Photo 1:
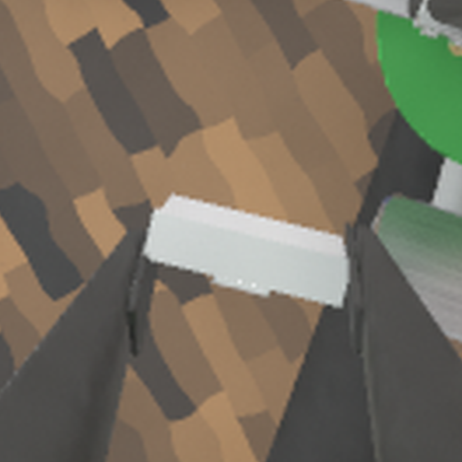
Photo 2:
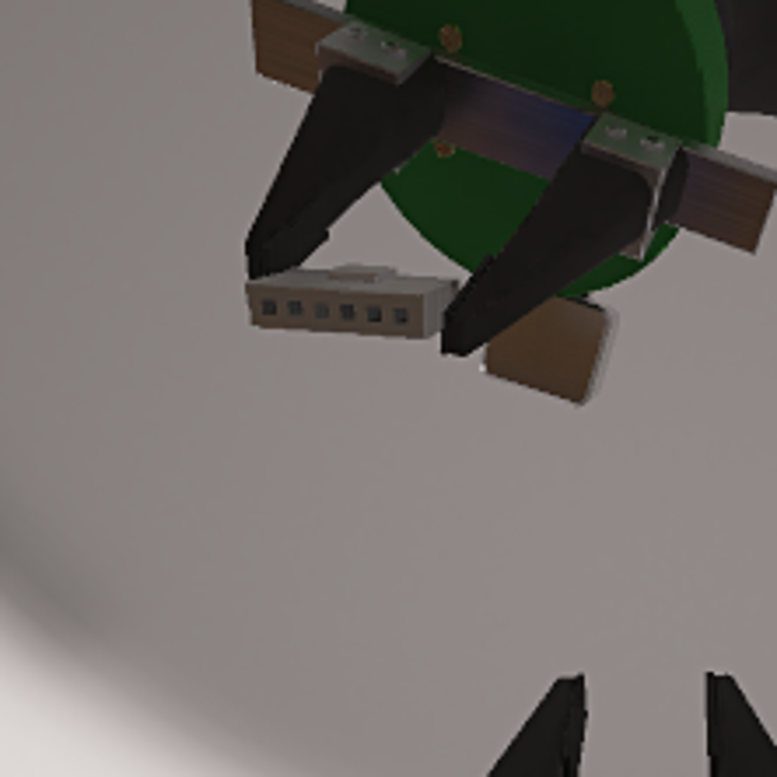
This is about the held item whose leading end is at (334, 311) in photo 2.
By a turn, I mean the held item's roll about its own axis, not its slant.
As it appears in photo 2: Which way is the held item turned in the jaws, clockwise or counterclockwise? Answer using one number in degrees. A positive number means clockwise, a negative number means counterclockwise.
-15.2
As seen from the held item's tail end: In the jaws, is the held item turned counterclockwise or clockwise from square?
clockwise
